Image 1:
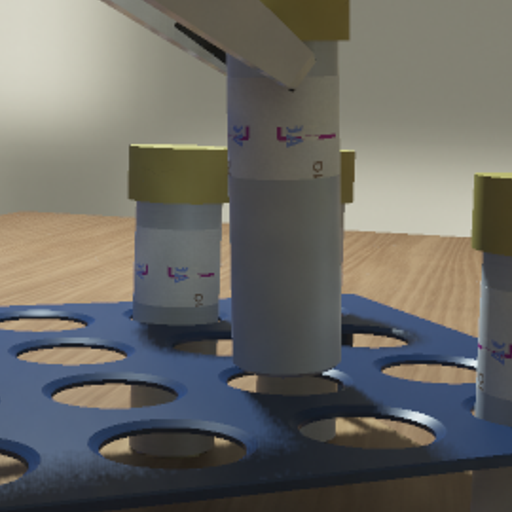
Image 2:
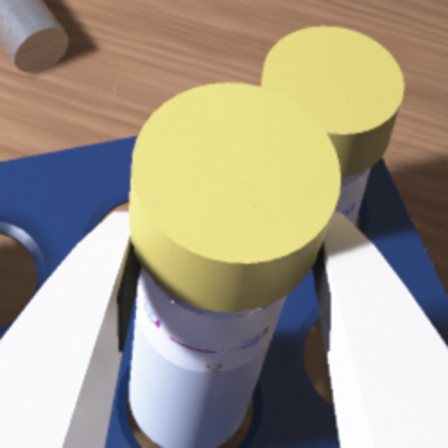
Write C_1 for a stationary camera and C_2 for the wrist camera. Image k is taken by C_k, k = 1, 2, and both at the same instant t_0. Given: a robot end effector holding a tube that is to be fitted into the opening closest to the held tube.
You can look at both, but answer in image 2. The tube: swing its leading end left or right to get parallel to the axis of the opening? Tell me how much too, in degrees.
3° right

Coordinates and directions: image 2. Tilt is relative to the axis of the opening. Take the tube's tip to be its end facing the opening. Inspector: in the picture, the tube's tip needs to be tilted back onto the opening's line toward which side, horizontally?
Right

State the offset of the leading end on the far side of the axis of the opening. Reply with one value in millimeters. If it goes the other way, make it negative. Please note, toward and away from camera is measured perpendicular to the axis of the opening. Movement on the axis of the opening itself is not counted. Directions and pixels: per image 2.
0.2

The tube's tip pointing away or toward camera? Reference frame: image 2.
away

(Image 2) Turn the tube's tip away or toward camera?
toward

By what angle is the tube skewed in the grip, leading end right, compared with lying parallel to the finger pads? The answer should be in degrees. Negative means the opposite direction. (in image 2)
-7
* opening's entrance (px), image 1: (285, 378)
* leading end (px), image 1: (287, 363)
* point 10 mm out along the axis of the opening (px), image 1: (287, 330)
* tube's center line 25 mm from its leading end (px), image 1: (285, 244)
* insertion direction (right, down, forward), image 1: [-0.04, 1.00, 0.05]
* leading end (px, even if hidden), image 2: (189, 393)
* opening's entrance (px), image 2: (190, 400)
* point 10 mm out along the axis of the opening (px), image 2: (192, 378)
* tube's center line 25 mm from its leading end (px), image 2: (200, 339)
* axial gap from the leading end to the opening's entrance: 3.0 mm
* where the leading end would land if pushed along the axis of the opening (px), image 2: (188, 399)
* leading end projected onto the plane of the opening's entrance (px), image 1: (286, 377)

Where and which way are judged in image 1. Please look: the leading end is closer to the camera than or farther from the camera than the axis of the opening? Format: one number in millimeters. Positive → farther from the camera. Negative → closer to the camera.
0.3
